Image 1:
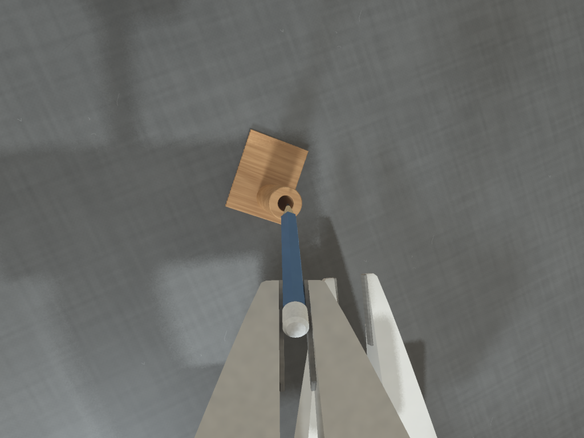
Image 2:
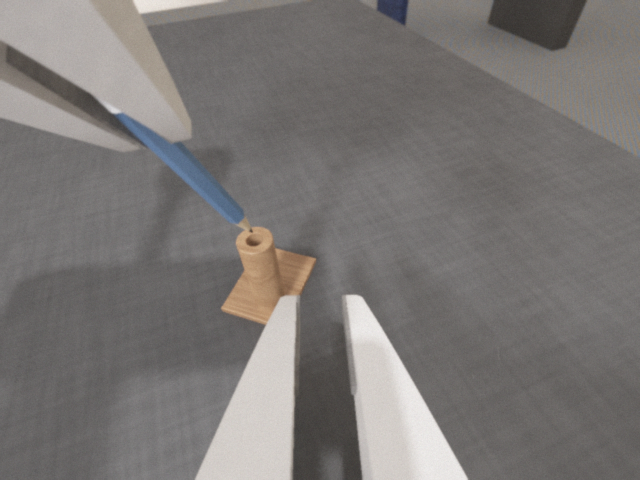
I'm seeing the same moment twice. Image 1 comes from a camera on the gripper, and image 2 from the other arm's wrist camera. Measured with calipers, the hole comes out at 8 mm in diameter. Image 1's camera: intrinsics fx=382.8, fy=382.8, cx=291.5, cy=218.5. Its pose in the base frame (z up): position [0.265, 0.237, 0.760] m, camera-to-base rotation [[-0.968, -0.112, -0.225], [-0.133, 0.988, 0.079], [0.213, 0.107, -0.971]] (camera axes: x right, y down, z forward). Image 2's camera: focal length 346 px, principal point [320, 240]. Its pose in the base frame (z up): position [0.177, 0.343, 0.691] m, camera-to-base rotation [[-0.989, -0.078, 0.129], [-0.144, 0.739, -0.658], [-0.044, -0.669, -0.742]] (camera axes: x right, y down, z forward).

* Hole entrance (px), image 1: [285, 203]
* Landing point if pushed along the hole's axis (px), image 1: [285, 203]
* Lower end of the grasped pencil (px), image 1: [287, 204]
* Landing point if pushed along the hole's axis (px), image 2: [254, 239]

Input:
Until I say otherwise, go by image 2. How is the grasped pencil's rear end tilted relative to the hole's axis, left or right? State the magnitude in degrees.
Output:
15° left

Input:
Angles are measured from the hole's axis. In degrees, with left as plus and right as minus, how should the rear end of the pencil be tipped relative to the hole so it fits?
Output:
-15°
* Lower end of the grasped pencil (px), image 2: [252, 232]
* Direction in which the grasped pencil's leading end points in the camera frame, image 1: [-0.04, -0.43, 0.90]

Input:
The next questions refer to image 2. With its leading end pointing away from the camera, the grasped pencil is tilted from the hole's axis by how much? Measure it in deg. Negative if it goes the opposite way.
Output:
16
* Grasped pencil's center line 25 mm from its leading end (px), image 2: [226, 206]
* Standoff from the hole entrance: 5.0 mm
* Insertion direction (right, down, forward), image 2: [0.04, 0.67, 0.74]
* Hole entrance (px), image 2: [254, 239]
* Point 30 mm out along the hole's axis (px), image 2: [240, 187]
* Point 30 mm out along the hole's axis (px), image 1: [300, 208]
